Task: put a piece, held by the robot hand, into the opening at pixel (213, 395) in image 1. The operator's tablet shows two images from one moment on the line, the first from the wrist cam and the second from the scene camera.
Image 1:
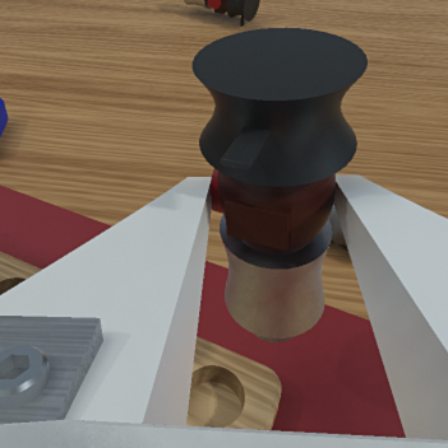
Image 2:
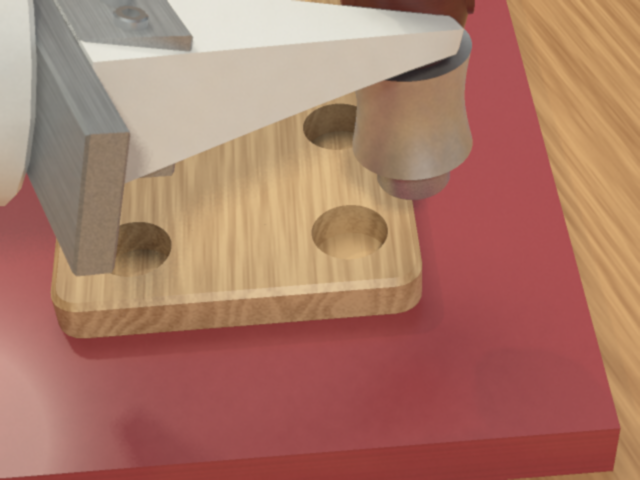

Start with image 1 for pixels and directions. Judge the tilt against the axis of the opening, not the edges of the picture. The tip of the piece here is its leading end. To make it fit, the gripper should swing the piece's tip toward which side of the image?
Left
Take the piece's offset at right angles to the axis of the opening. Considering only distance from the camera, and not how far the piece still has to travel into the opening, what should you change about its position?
Move it closer to the camera
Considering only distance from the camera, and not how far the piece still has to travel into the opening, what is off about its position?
It is too far from the camera
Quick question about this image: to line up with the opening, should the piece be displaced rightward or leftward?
It should be displaced leftward.
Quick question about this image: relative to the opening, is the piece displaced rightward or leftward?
It's displaced rightward.
